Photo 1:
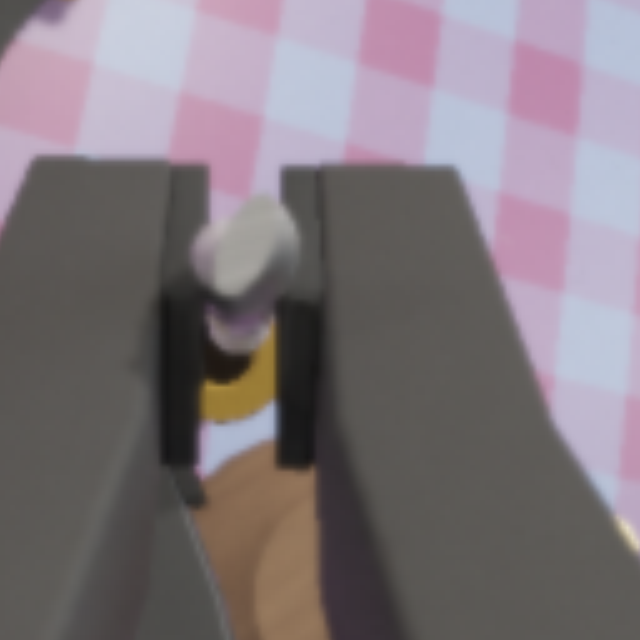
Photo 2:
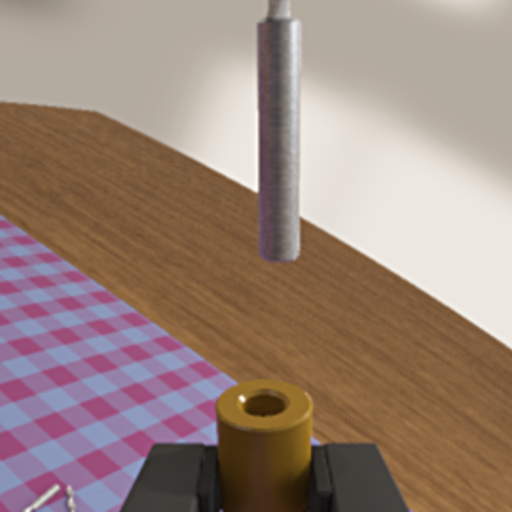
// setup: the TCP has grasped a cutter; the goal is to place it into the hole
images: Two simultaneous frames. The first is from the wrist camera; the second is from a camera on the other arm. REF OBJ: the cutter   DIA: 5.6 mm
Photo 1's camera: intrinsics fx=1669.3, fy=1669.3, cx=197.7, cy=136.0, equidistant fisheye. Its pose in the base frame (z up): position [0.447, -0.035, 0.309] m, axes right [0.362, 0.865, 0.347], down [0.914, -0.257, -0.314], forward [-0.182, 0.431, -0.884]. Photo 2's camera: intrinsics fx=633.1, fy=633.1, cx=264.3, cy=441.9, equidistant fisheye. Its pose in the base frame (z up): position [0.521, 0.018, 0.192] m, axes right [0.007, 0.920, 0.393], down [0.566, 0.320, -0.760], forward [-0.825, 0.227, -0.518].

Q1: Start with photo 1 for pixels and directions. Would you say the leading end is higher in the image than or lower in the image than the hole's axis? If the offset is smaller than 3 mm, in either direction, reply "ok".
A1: ok
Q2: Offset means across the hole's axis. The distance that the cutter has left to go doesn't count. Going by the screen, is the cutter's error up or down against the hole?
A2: The error is up on the screen.
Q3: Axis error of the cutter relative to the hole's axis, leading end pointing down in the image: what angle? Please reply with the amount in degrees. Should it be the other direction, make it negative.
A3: 0
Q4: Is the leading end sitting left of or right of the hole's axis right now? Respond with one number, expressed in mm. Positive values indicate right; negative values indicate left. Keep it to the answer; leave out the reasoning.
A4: 1.9
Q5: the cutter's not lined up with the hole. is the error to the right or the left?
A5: to the right
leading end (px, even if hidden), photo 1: (239, 323)
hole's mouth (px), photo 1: (221, 352)
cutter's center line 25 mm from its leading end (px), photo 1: (240, 306)
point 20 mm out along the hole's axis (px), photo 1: (219, 345)
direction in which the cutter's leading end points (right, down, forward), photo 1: [0.02, 0.16, 0.99]
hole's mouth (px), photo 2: (263, 402)
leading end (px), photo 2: (279, 257)
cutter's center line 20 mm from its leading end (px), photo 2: (279, 116)
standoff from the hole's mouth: 23.3 mm
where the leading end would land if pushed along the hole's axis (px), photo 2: (279, 398)
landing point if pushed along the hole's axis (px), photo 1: (239, 335)
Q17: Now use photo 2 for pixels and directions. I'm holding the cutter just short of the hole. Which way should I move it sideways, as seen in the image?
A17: Left.
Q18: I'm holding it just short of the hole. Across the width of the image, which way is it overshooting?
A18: To the right.
